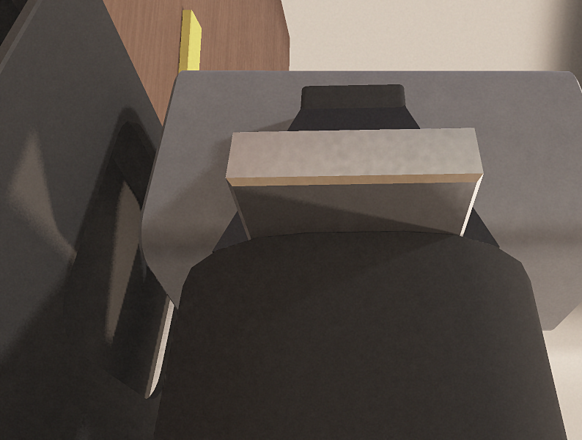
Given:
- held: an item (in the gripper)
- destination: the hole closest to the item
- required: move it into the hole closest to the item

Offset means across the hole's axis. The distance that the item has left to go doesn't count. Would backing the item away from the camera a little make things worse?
No
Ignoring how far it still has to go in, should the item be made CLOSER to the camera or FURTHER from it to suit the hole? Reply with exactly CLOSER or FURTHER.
FURTHER
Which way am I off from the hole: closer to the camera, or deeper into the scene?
Closer to the camera.
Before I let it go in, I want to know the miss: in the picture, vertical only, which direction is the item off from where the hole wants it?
Up
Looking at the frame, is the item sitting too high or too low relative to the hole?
Too high
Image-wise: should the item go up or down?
Down
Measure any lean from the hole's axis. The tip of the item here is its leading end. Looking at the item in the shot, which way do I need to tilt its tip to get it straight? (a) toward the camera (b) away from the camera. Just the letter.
b
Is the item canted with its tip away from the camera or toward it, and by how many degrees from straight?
Tip toward the camera, 2.5°
